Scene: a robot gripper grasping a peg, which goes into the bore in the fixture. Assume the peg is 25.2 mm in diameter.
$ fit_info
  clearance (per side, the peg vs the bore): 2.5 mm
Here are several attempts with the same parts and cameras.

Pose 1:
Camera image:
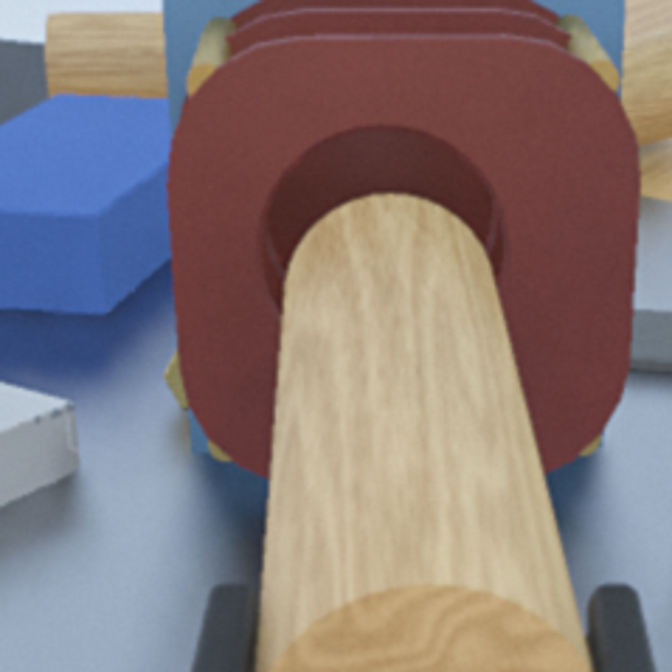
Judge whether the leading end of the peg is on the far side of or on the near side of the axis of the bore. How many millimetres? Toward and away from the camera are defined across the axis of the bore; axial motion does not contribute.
far side, 2.1 mm

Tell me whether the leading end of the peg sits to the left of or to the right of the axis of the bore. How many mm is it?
right, 0.4 mm

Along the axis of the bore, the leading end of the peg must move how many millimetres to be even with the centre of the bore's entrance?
12.1 mm

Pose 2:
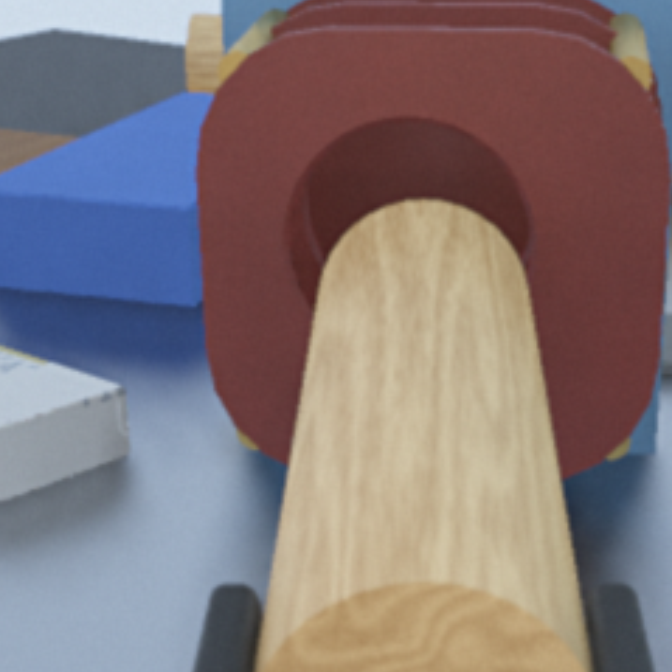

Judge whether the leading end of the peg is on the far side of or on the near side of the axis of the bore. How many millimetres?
far side, 3.0 mm

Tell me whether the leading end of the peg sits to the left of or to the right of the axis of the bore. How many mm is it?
right, 3.6 mm

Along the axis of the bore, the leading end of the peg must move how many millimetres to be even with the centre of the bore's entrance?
11.5 mm

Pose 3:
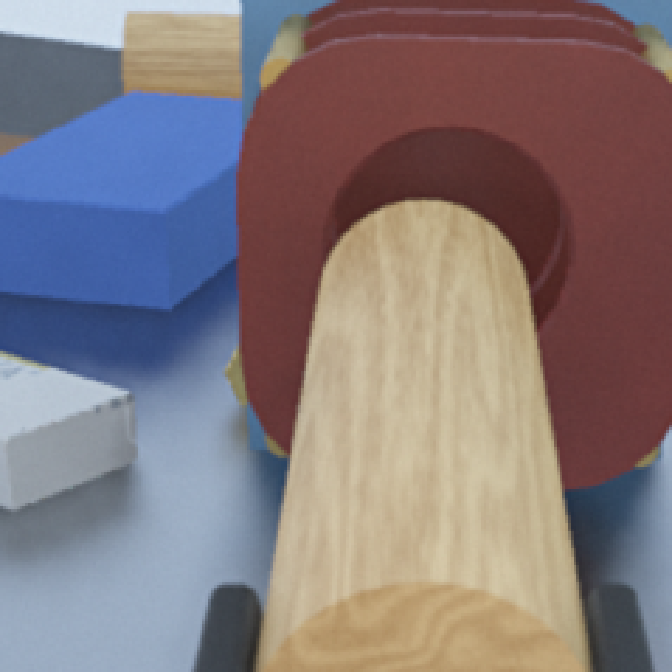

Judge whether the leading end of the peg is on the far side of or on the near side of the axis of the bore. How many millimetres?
far side, 2.7 mm

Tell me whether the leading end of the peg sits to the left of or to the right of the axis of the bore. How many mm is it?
left, 3.2 mm

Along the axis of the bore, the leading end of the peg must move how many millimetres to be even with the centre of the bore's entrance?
11.6 mm
